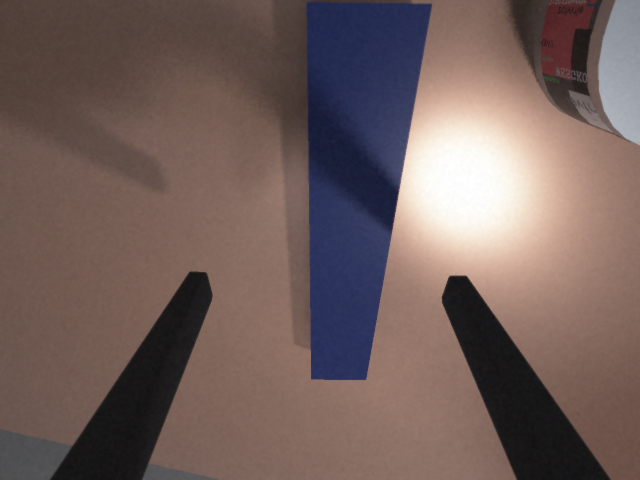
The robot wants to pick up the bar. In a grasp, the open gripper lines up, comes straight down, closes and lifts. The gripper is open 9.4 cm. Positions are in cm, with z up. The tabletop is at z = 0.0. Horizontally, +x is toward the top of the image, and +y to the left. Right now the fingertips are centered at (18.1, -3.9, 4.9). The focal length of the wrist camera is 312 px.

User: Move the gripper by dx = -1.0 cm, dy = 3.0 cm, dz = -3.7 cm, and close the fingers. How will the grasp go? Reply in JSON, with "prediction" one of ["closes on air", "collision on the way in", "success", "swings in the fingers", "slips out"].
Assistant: {"prediction": "collision on the way in"}

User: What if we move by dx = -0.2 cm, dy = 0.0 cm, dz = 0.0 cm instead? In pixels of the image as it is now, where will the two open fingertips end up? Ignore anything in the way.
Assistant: (211, 288) and (443, 291)
